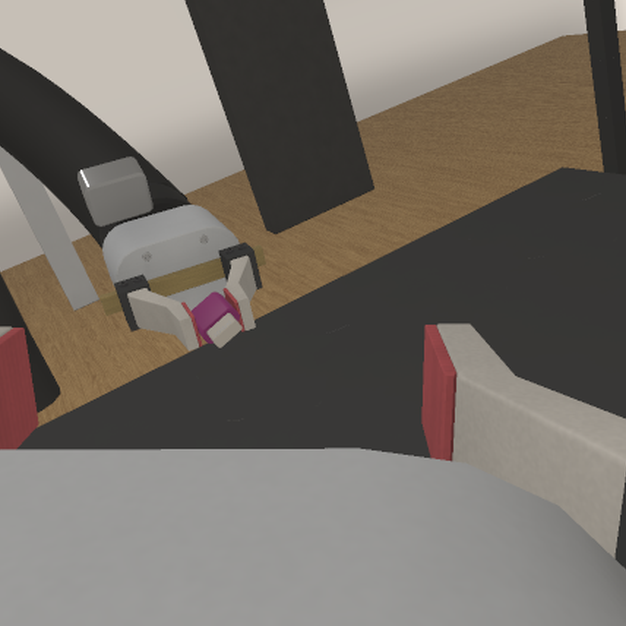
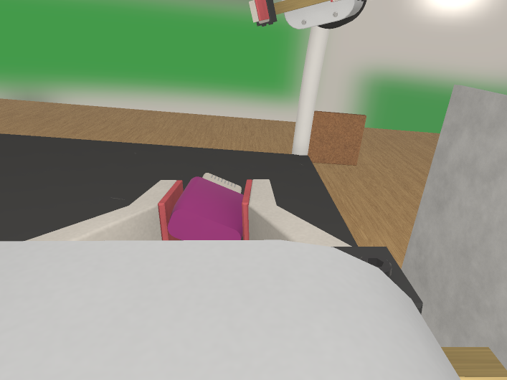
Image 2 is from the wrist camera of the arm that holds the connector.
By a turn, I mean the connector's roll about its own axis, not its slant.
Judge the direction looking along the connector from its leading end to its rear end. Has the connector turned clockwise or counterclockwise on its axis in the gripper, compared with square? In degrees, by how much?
24.8 degrees counterclockwise

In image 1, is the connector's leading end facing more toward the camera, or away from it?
toward
